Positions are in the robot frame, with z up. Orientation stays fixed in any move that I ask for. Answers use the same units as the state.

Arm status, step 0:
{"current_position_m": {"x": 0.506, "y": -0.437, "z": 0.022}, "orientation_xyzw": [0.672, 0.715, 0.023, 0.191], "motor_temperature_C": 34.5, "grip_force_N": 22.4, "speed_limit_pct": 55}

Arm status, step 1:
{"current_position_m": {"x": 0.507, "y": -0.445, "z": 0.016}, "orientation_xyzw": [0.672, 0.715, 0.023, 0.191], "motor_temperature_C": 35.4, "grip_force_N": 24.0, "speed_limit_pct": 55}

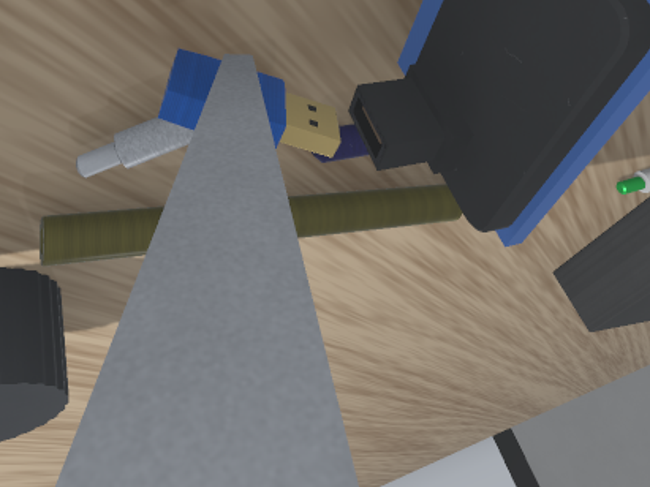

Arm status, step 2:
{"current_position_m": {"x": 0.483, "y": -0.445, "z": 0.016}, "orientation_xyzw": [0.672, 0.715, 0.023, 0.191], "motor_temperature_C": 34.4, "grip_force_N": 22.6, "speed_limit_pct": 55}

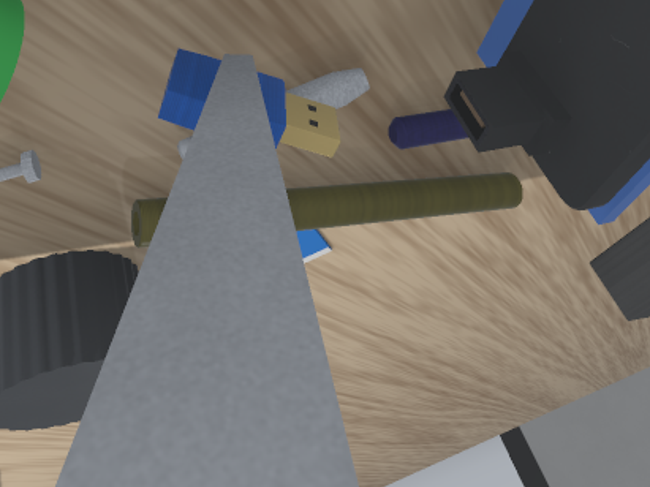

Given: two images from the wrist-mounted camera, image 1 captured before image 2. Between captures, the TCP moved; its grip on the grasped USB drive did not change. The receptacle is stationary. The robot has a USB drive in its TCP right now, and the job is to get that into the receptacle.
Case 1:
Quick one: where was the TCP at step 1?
{"x": 0.507, "y": -0.445, "z": 0.016}
